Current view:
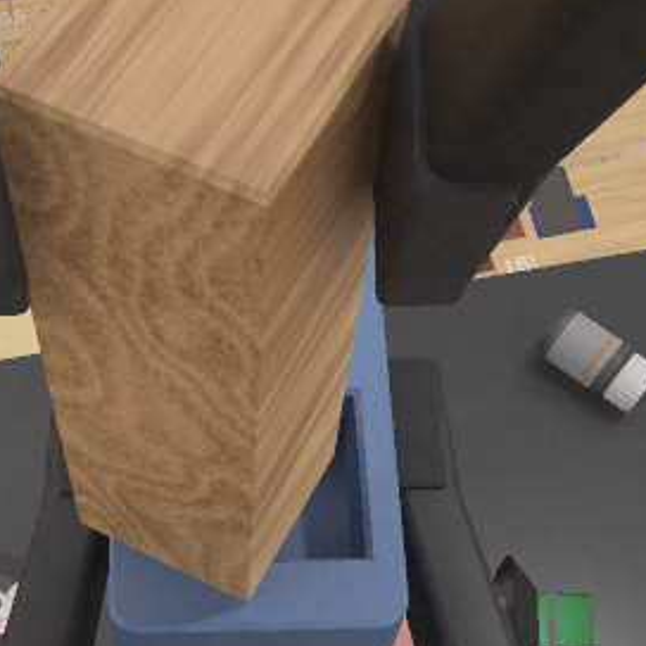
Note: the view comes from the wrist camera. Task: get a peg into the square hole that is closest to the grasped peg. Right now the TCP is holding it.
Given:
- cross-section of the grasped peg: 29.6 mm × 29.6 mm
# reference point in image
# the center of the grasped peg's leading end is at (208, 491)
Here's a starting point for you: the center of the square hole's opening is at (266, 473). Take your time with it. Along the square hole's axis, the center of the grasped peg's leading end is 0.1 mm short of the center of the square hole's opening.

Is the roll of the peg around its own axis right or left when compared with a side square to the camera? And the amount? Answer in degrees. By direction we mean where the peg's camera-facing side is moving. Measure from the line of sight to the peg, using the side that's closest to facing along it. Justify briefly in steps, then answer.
Across its tip, its midline runs from (131, 455) to (287, 527)
Square to the camera, that would run from (119, 492) to (297, 489)
So it's rolled about 29° left
Answer: left, 29°
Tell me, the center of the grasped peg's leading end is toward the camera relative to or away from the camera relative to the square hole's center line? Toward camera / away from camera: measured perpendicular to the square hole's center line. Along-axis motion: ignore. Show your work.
Tip at (208, 491), square hole at (266, 473)
Gap along the axis ≈ 0.1 mm
Pushed straight in, it lands at (208, 491)
Its miss has a component of 19.8 px toward the camera
Scale that way ≈ 5.43 px/mm
Offset = 19.8 / 5.43 = 3.6 mm
Answer: toward
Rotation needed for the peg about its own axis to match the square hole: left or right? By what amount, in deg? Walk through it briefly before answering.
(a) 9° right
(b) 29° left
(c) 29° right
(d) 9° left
Across its tip, its midline runs from (131, 455) to (287, 527)
Matched to the square hole, that would run from (119, 493) to (296, 489)
So it's rolled about 29° left
Answer: c
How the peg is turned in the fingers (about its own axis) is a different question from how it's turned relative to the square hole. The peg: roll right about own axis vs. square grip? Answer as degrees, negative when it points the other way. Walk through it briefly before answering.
Across its tip, its midline runs from (131, 455) to (287, 527)
Square in the fingers, that would run from (119, 493) to (296, 489)
So it's rolled about 29° left
Answer: -29
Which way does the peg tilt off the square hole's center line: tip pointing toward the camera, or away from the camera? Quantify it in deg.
0°
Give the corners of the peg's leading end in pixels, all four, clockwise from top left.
(173, 390), (327, 459), (245, 599), (87, 523)
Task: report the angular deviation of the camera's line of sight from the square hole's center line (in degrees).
33°
